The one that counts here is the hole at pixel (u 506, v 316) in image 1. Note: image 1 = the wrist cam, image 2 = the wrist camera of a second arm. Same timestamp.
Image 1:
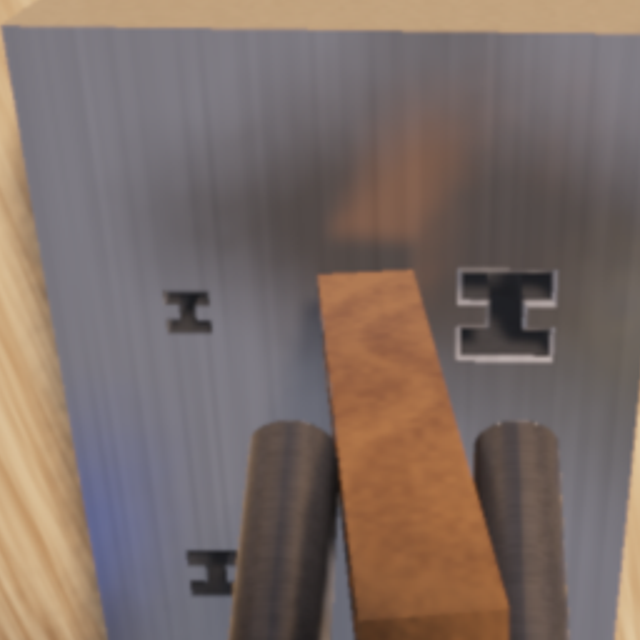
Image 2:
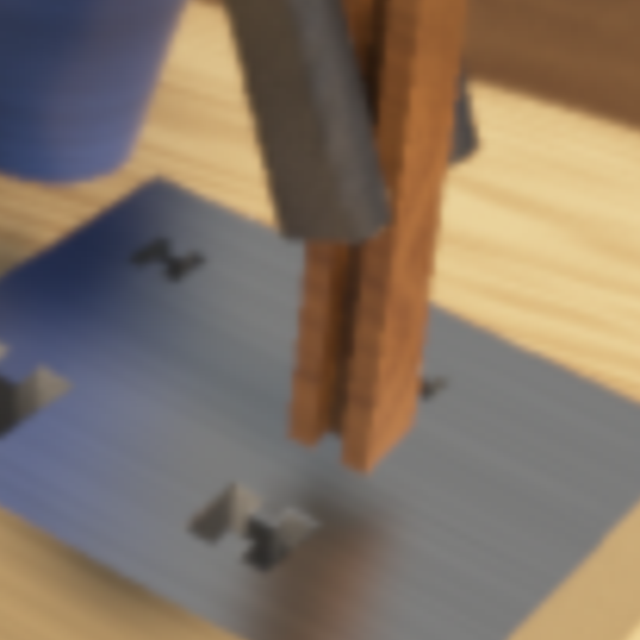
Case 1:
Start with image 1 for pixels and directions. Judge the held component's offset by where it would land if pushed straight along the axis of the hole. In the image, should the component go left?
No
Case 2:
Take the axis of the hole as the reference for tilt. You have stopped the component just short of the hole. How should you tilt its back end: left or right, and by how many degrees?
Left, 8°
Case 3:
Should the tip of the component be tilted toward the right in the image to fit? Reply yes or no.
yes
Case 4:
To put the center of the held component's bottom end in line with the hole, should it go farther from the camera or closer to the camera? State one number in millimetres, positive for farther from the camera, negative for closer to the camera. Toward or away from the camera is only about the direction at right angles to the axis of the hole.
+2
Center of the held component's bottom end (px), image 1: (367, 316)
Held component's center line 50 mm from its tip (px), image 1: (413, 561)
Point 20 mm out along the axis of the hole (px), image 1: (512, 391)
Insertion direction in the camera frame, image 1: [0.00, -0.55, 0.84]
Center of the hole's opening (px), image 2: (251, 525)
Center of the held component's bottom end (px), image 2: (350, 430)
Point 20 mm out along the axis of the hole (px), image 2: (277, 380)
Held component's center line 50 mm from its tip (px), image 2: (390, 70)
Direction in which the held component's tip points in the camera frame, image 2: [0.07, 0.79, 0.61]
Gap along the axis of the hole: 6 mm
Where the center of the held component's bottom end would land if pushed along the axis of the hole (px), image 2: (342, 469)
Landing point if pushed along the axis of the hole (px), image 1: (370, 297)
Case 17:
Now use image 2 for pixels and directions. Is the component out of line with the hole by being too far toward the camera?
No
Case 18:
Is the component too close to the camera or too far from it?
Too far
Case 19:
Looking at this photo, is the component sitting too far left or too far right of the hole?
It's sitting too far right.
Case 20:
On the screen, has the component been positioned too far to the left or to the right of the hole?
It has been positioned too far to the right.
